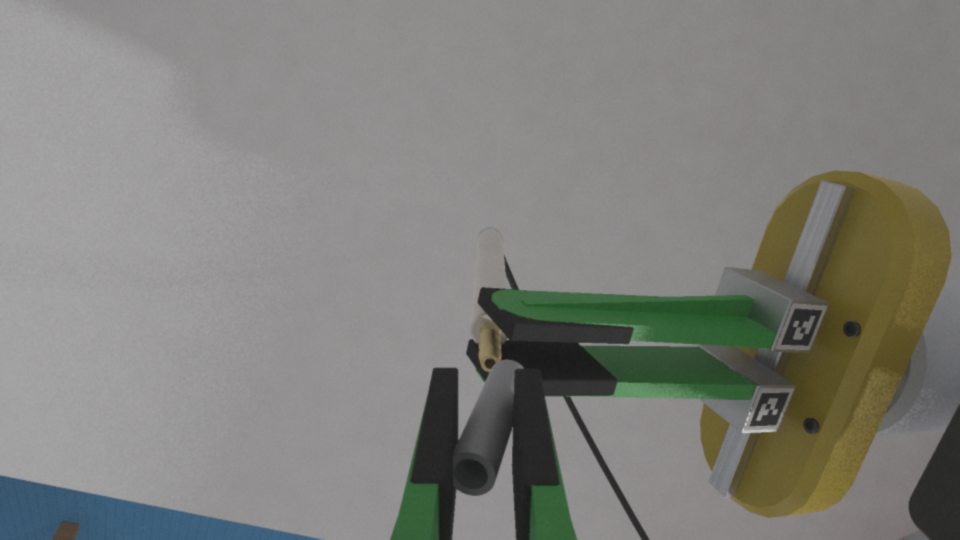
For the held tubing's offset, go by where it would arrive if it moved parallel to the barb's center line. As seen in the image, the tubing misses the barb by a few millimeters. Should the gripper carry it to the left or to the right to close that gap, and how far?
To the left, 4 mm
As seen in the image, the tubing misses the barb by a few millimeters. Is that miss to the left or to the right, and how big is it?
To the right, 4 mm
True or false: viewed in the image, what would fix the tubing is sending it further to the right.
False
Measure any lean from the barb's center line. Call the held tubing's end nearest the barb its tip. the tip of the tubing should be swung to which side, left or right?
left
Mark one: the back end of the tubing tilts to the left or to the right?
left
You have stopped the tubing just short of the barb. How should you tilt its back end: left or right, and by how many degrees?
Right, 12°
